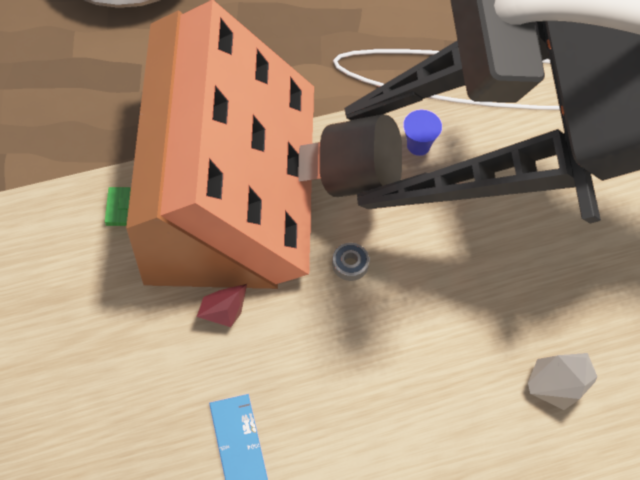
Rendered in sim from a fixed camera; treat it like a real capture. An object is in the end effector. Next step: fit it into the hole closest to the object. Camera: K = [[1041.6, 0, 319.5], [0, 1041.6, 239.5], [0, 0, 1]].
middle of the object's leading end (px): (304,165)
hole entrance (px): (293,161)
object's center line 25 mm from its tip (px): (341,159)
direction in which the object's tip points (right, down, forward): [-0.81, 0.08, 0.58]
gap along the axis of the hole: 2.3 mm
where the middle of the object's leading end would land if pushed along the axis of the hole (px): (300,166)
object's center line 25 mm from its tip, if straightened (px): (341,152)

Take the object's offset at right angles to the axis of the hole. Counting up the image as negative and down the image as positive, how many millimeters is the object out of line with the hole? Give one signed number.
+3.9 mm

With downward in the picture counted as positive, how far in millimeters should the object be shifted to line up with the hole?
-3.9 mm

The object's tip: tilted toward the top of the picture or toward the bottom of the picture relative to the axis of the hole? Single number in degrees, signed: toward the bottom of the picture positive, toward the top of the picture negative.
-9

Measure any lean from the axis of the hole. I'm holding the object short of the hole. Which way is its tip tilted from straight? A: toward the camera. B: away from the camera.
B

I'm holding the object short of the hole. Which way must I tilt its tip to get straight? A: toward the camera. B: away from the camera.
A

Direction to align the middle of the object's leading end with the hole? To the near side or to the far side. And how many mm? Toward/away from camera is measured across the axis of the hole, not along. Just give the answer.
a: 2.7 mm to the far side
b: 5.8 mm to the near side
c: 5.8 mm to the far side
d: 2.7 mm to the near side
b

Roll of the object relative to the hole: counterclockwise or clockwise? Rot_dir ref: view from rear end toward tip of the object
counterclockwise
